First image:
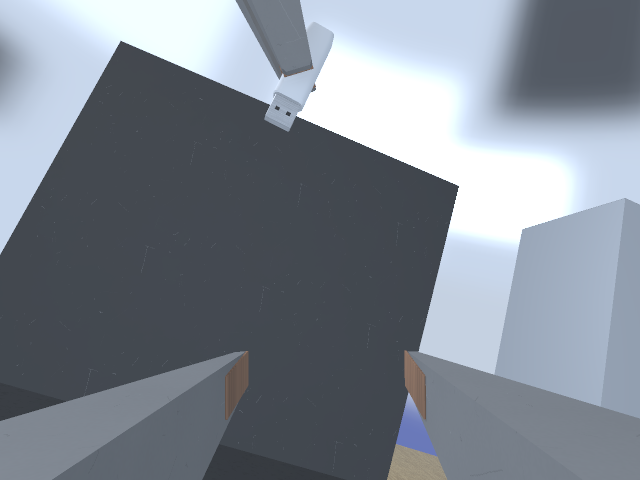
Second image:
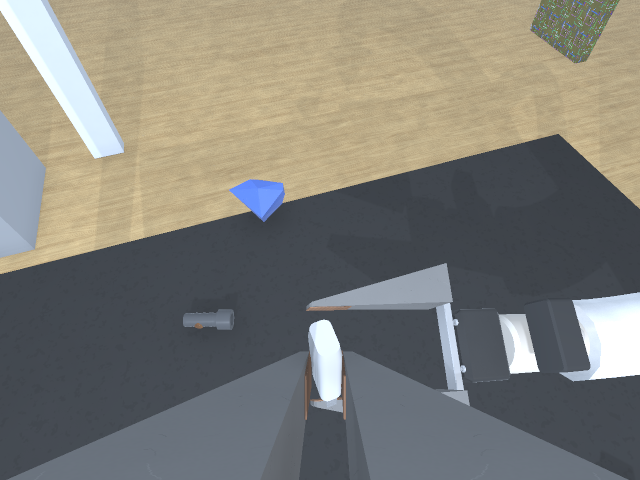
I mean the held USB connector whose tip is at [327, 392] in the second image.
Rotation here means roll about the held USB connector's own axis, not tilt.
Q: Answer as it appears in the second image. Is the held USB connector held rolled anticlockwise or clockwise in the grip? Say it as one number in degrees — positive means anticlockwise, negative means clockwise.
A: 20.5
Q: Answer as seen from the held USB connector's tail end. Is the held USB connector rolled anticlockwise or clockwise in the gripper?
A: Anticlockwise
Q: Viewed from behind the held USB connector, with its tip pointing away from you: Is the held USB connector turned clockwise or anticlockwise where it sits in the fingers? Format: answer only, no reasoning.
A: Anticlockwise
